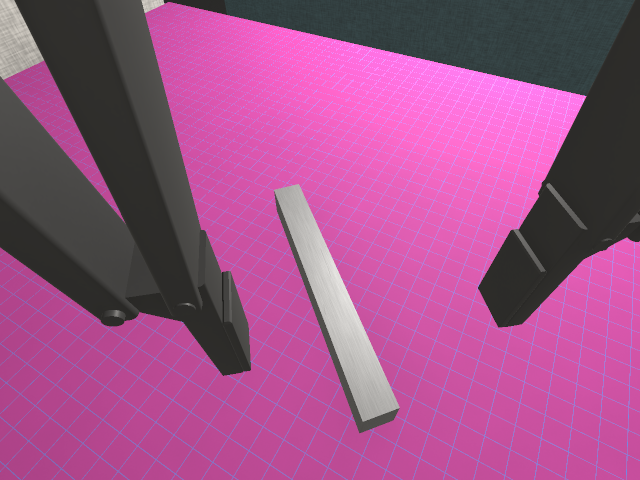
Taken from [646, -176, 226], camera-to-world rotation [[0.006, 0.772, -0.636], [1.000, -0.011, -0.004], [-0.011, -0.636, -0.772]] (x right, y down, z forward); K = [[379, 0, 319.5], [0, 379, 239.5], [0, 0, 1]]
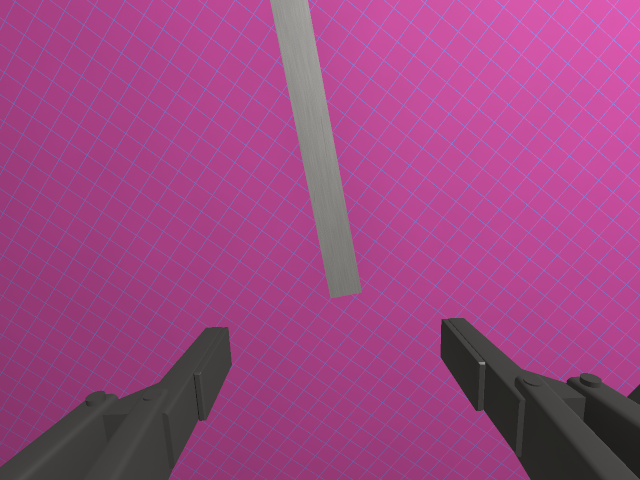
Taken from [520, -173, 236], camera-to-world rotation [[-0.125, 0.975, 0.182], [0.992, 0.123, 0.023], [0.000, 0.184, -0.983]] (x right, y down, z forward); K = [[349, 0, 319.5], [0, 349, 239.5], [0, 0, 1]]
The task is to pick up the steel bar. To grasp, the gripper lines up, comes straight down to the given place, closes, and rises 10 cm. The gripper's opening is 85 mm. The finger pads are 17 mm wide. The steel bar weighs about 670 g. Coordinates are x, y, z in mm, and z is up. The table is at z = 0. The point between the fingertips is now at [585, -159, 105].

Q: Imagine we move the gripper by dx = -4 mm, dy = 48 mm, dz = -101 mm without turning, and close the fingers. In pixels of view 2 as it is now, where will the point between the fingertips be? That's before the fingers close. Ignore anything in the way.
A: [399, 276]

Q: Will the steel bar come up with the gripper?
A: No.

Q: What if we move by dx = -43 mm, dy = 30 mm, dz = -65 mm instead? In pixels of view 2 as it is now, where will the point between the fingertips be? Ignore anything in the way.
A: [393, 225]

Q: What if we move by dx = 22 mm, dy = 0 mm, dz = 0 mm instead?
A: [328, 391]

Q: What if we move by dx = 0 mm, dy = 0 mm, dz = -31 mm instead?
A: [332, 312]

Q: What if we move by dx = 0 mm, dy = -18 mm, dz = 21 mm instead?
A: [285, 365]
